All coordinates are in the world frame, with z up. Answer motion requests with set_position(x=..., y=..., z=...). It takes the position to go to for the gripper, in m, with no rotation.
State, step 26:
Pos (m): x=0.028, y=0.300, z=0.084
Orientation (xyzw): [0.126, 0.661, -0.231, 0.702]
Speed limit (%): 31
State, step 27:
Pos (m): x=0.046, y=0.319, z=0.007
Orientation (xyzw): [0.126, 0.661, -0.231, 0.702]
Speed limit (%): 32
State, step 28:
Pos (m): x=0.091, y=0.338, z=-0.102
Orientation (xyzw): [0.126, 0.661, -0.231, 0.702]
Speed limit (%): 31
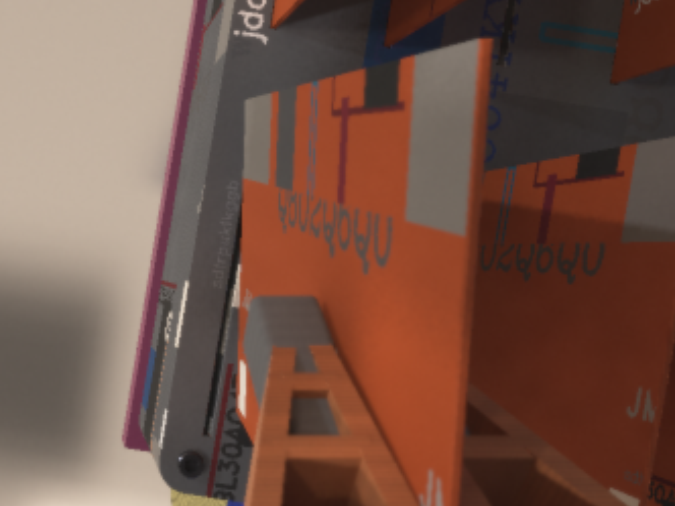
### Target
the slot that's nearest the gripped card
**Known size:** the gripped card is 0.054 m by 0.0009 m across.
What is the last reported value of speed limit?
31%

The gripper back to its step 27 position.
set_position(x=0.046, y=0.319, z=0.007)
